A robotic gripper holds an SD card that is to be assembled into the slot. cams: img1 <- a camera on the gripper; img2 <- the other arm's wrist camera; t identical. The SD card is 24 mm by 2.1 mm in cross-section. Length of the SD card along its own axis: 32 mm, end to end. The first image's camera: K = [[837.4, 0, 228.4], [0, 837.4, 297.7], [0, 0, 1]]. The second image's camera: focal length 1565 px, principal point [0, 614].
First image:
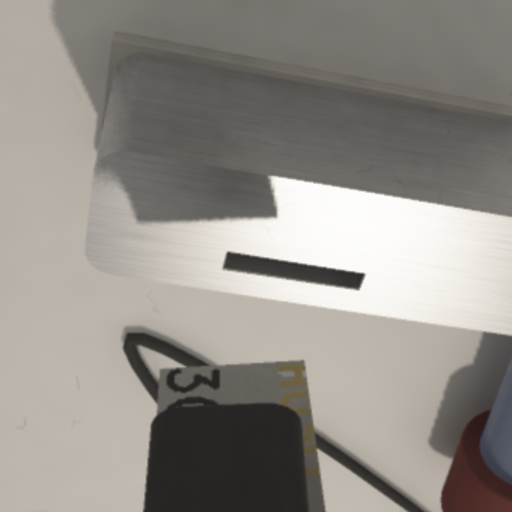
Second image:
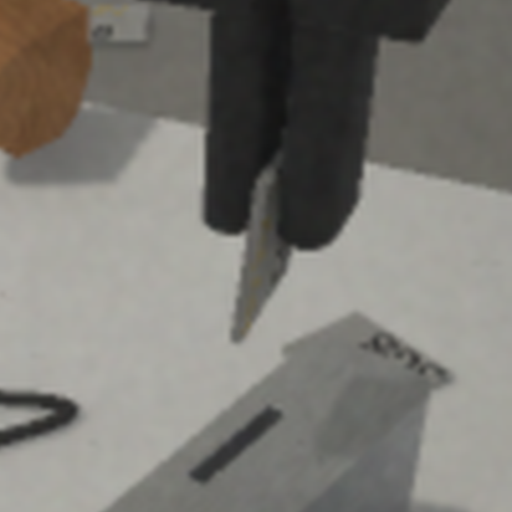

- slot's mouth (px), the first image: [294, 271]
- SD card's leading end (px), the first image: [232, 368]
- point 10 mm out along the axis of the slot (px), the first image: [297, 308]
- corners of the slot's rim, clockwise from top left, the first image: [227, 252], [365, 274], [358, 289], [223, 268]
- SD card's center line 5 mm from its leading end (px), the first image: [233, 388]
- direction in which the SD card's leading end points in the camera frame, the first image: [-0.02, -0.60, 0.80]
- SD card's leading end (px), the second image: [259, 305]
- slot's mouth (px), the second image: [238, 442]
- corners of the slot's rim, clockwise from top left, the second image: [186, 474], [270, 404], [287, 412], [204, 483]
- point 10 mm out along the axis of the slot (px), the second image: [241, 398]
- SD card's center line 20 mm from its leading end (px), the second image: [276, 209]
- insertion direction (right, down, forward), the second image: [0.05, 0.70, 0.71]
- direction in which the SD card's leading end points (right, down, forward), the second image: [-0.02, 0.65, 0.76]
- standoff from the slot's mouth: 22.0 mm
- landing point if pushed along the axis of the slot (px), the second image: [251, 404]
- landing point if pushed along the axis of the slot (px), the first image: [232, 281]
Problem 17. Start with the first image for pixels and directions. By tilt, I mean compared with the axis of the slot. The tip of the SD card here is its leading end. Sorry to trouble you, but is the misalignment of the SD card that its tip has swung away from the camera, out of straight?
Yes
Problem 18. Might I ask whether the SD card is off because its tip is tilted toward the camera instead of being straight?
No
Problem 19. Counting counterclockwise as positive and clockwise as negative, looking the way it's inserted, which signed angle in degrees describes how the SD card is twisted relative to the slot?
15°
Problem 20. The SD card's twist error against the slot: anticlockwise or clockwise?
The twist error is anticlockwise.
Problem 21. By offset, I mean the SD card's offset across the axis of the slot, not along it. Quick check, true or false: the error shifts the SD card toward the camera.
False
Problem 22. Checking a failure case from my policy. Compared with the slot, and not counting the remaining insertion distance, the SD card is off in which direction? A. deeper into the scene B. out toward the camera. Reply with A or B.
A
